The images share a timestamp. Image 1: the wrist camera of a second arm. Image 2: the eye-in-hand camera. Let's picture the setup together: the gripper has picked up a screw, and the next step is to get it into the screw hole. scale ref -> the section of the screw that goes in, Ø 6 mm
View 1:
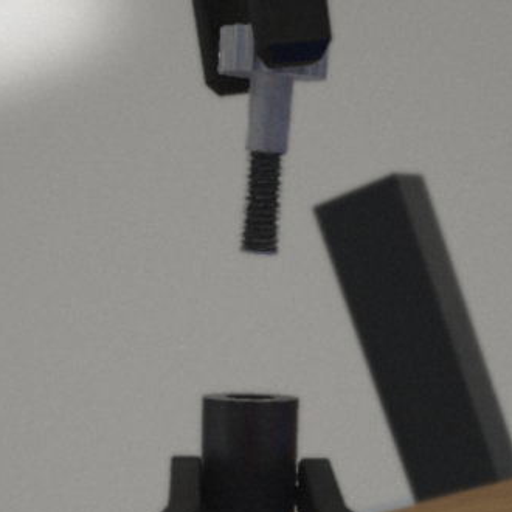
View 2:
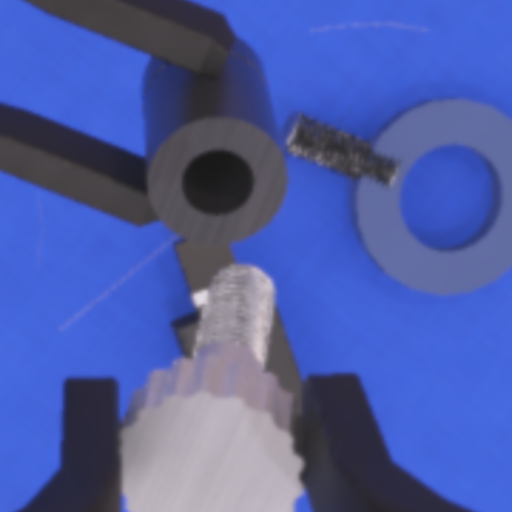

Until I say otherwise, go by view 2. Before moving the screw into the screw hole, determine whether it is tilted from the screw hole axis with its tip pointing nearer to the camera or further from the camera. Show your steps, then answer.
If it were straight, the screw would be seen about 30° from end-on
It's seen about 29° from end-on
Its rear end leans 30 - 29 = 1° nearer to the camera, so its tip points further from the camera
Answer: Further

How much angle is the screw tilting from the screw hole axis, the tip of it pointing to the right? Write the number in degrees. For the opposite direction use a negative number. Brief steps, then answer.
Tip at x=241, y=292
20 mm back along its center line: x=218, y=414
If it were straight, that would be at x=260, y=417
The difference has a component of 41.0 px to the left
At about 12.77 px/mm, that's 41.0 / 12.77 = 3.2 mm
Its rear end leans asin(3.2 / 20) = 9° that way, so its tip points to the right
Answer: 9

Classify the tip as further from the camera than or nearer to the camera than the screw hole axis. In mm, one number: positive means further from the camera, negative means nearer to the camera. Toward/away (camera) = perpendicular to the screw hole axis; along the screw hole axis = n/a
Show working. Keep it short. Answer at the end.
View 2: tip at x=241, y=292, screw hole at x=217, y=182
View 1: tip at x=258, y=252, screw hole at x=250, y=396
Let g be the gap along the axis, d the offset away from view 2's camera, and s the offset to the right in view 2
s ≈ 0.7 mm
In view 2 it looks 9.8 mm out along the axis: 0.44 g + 0.9 d = 9.8
In view 1 it looks 20.1 mm out along the axis: 1.0 g + 0.05 d + 0.07 s = 20.1
Solving: g = 20.0 mm, d = 1.1 mm
Answer: 1.1
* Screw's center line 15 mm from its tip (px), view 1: x=267, y=139
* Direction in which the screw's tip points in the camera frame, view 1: [-0.07, 0.95, 0.29]
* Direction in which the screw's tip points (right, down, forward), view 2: [0.14, -0.53, 0.84]
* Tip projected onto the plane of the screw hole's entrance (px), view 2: x=226, y=192
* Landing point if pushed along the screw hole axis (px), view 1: x=254, y=396
